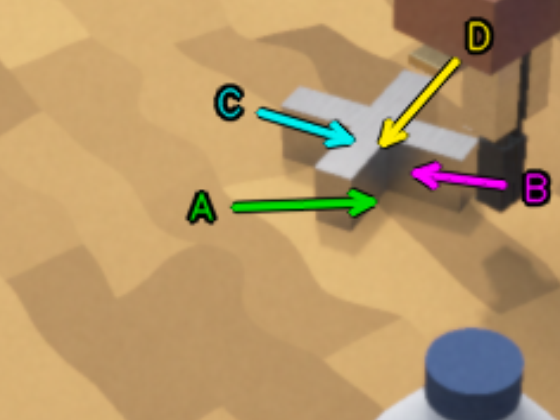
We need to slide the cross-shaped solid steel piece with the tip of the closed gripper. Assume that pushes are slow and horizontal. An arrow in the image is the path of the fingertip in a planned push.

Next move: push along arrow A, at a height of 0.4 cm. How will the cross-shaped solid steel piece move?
It slides, and turns counterclockwise by about 30° (seen from above).

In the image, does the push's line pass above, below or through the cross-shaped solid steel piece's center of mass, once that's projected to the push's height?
Below it

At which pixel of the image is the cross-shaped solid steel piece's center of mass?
(378, 148)
